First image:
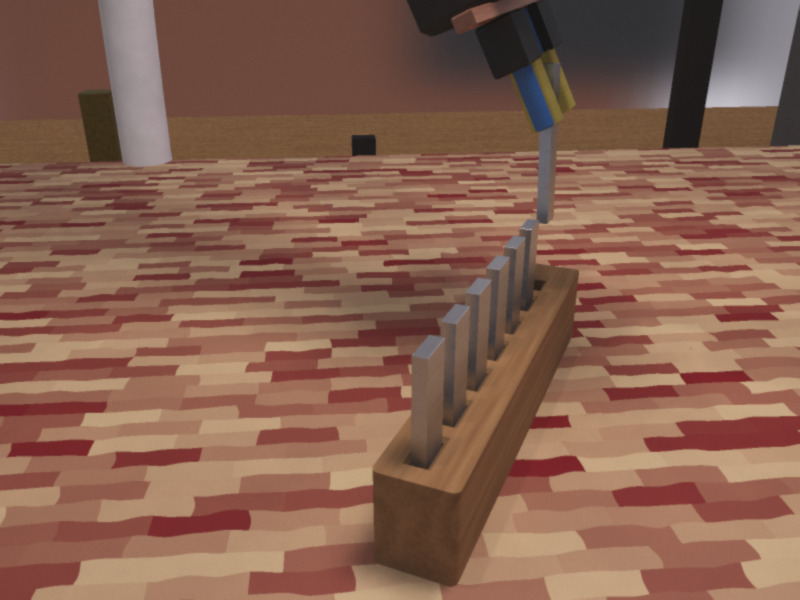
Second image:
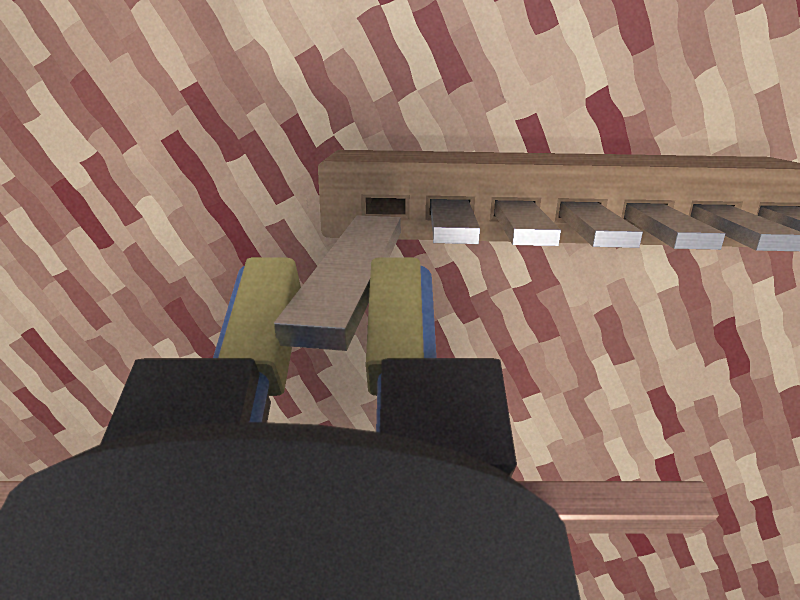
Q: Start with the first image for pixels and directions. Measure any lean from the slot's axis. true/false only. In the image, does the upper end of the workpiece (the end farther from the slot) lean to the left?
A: true

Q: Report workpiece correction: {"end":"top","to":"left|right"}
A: {"end":"top","to":"right"}

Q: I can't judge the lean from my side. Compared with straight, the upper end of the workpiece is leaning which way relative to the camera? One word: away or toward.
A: away

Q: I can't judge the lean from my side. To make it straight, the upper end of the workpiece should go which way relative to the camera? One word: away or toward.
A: toward

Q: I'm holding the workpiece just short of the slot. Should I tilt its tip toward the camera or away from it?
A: Away from the camera.

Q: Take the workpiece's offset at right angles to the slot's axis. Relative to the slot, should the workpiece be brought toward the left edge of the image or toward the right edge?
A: It should be brought toward the left edge.

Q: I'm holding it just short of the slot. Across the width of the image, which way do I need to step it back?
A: To the left.
